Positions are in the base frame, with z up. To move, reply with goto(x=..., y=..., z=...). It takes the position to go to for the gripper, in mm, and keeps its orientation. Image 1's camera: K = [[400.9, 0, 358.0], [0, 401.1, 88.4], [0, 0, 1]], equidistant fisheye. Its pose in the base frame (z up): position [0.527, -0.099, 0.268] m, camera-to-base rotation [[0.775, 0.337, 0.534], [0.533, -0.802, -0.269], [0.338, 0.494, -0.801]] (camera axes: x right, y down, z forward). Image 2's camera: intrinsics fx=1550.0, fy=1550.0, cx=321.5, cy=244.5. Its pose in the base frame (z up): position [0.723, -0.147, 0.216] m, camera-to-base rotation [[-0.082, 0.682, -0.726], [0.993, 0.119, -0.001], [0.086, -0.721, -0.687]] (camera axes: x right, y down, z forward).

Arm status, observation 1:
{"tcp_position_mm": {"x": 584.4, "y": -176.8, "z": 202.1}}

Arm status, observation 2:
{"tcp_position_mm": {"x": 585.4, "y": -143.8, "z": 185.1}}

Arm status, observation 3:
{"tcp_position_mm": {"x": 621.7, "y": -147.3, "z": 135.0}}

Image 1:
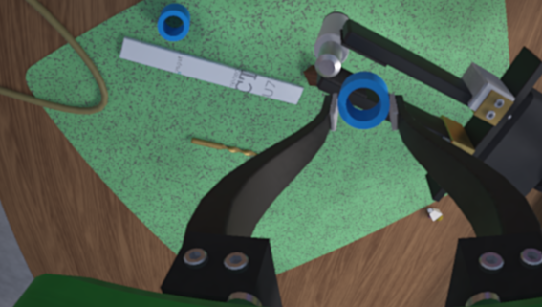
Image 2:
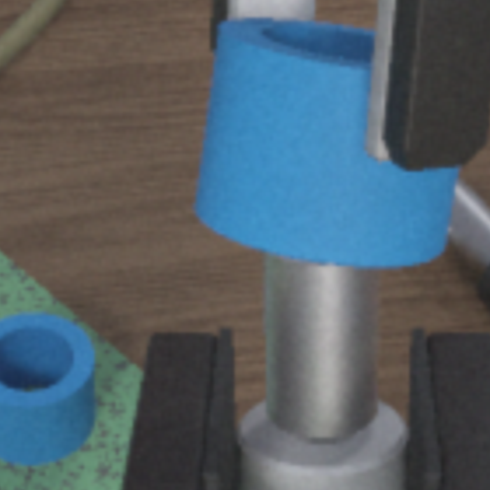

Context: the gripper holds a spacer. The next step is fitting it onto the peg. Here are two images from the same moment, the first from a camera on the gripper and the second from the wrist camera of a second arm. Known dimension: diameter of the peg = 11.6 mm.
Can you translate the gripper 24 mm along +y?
goto(x=621.7, y=-123.3, z=135.0)
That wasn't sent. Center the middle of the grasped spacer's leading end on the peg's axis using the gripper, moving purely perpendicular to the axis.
goto(x=603.3, y=-148.0, z=128.0)
